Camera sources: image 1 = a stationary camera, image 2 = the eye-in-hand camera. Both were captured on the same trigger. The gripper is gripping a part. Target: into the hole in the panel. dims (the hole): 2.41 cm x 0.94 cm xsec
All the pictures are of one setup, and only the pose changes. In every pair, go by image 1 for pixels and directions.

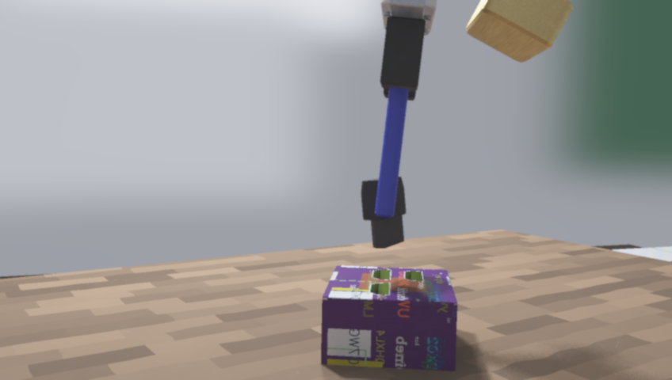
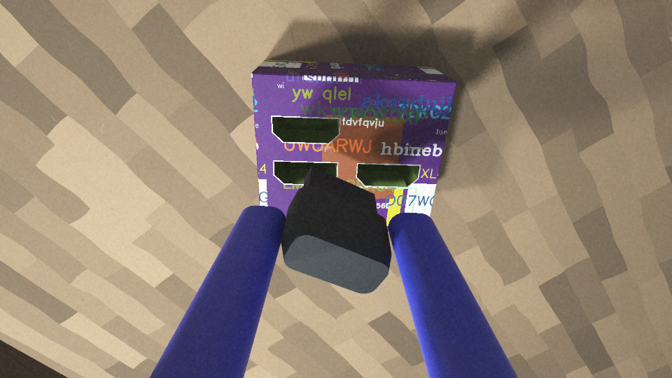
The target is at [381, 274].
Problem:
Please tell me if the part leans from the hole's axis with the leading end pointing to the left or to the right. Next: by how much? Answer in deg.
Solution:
6.3° right

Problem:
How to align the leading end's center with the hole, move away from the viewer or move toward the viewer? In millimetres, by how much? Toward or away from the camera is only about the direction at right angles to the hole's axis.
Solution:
12 mm away

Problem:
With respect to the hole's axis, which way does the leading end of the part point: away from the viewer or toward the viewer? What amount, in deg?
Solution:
2.5° toward

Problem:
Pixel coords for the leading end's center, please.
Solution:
[387, 245]

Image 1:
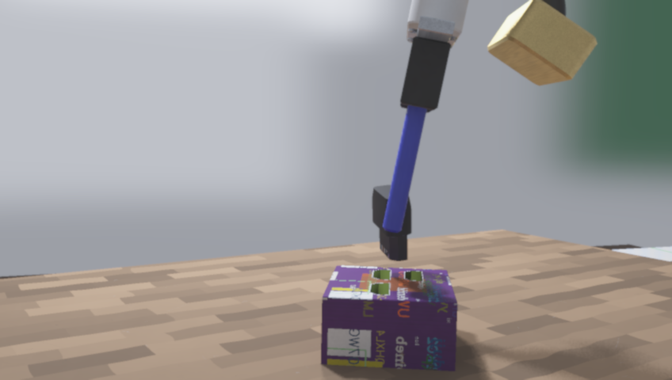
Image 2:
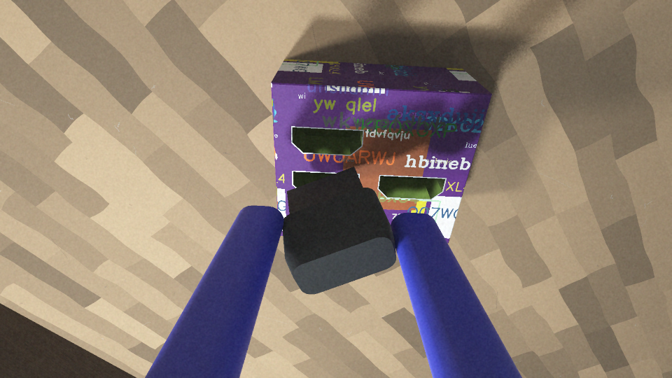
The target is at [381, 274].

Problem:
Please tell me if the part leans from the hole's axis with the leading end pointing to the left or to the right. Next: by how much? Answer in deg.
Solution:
2.9° right

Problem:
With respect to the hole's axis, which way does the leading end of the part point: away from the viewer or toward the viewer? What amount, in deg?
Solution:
11.0° away

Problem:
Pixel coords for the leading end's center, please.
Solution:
[392, 253]

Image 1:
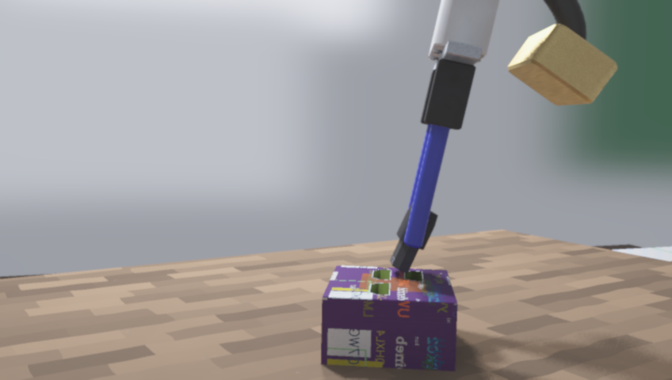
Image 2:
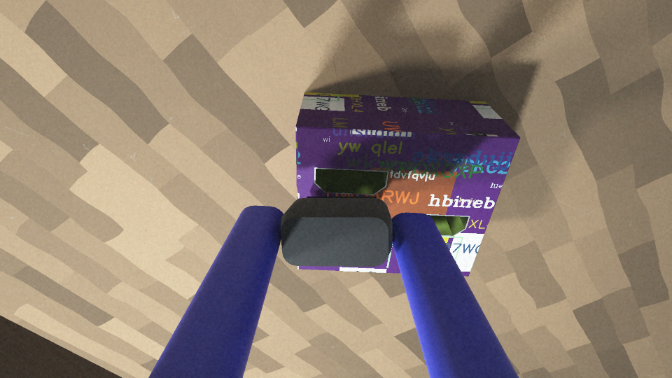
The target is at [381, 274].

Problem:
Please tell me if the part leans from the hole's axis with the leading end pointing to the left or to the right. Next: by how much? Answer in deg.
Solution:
23.2° left

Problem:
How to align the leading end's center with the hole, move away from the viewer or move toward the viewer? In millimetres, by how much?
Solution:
3 mm toward

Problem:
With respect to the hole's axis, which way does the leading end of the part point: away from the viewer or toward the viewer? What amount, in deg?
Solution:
4.5° toward

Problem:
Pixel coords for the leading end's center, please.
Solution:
[397, 266]

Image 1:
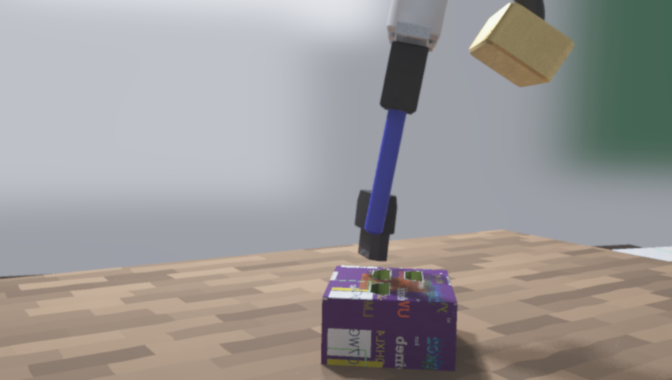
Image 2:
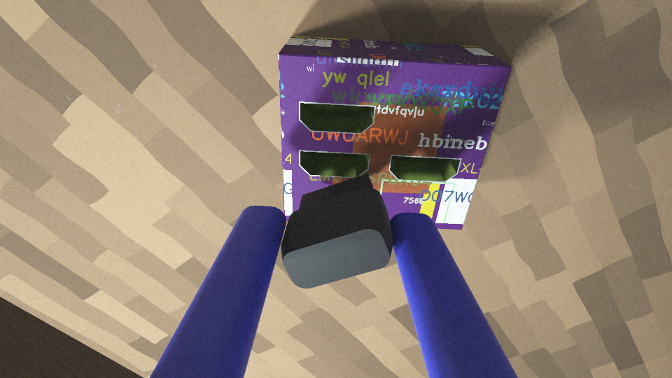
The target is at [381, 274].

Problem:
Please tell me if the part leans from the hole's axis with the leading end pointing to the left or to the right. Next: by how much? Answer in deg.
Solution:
5.0° left

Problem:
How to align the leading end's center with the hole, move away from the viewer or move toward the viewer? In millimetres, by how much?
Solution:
2 mm away

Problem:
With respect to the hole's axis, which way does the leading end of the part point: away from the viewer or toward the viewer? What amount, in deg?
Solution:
1.1° toward

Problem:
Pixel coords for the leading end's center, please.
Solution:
[370, 256]

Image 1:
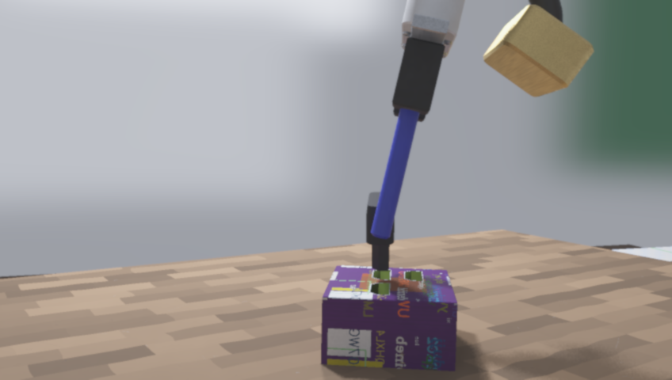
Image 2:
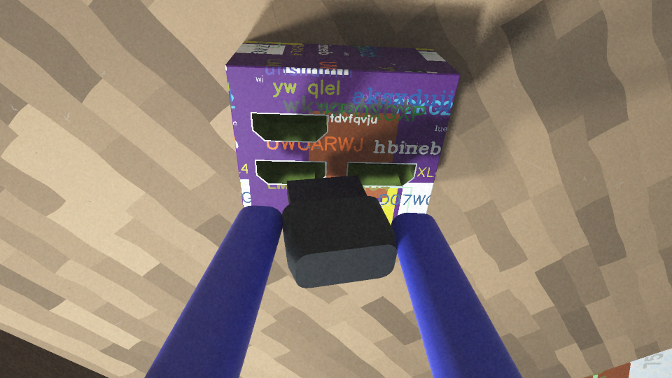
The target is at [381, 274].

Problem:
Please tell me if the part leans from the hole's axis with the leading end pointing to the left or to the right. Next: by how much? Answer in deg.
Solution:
1.6° right

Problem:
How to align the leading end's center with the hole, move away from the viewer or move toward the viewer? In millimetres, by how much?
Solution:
11 mm away

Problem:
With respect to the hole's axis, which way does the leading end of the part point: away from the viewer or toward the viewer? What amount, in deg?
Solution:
10.1° away

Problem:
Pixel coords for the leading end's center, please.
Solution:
[380, 262]
